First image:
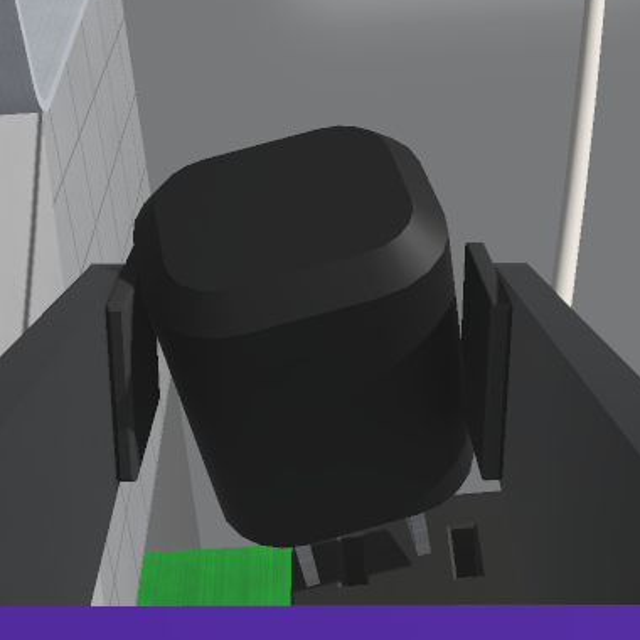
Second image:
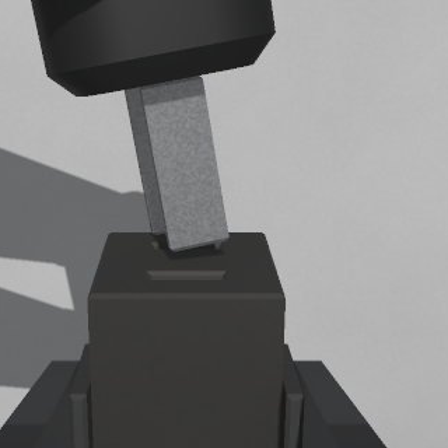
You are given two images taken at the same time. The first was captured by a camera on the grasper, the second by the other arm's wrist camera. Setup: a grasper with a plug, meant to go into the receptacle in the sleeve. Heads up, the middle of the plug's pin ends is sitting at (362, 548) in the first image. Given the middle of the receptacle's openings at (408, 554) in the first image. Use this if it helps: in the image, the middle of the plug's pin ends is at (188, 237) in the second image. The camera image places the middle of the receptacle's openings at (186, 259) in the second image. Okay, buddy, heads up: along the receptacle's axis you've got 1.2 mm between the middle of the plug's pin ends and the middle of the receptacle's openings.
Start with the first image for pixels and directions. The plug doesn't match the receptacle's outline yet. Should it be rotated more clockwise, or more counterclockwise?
It should be rotated more clockwise.
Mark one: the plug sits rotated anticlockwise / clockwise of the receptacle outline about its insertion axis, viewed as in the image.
anticlockwise
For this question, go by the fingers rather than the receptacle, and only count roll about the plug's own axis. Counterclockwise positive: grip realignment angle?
-12°
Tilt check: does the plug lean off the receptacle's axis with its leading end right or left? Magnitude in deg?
3° right
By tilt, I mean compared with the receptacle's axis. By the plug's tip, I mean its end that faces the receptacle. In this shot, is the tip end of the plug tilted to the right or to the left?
It's tilted to the right.
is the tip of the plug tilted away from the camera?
yes
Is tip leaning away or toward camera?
away
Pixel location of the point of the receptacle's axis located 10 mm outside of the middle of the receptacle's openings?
(402, 488)
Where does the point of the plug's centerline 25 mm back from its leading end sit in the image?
(328, 404)
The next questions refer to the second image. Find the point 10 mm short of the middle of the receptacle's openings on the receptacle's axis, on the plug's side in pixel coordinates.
(186, 164)
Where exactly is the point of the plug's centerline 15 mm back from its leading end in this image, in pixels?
(163, 98)
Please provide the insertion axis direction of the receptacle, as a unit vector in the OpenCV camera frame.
[0.00, 0.92, 0.39]
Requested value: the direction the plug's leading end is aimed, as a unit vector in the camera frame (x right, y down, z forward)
[0.18, 0.93, 0.33]
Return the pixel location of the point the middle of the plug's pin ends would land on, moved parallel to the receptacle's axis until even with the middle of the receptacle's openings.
(188, 248)
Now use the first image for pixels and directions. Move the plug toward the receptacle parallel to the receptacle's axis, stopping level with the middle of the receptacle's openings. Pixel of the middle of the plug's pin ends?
(363, 556)
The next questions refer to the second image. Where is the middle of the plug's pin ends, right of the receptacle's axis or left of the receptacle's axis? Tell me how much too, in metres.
0.0002 m right
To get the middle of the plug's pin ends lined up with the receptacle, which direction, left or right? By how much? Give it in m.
0.0002 m left
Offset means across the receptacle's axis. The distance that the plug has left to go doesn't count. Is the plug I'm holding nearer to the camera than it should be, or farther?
It's farther than it should be.
